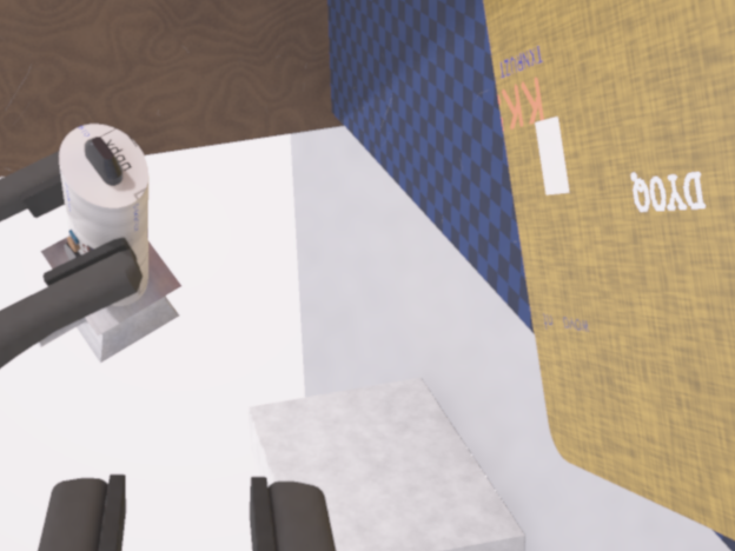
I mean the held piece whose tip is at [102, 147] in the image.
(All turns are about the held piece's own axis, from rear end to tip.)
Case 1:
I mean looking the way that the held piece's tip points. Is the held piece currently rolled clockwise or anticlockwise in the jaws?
clockwise
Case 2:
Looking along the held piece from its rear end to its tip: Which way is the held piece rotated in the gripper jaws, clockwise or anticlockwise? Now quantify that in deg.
clockwise, 17°
